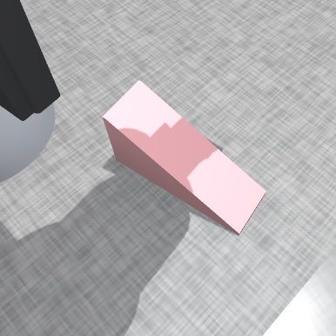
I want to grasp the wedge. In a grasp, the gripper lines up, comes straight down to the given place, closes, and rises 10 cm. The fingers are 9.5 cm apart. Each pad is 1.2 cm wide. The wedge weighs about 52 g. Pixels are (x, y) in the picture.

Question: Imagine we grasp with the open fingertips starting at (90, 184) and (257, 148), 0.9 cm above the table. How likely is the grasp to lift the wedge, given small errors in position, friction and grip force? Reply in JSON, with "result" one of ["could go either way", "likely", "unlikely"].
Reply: {"result": "likely"}
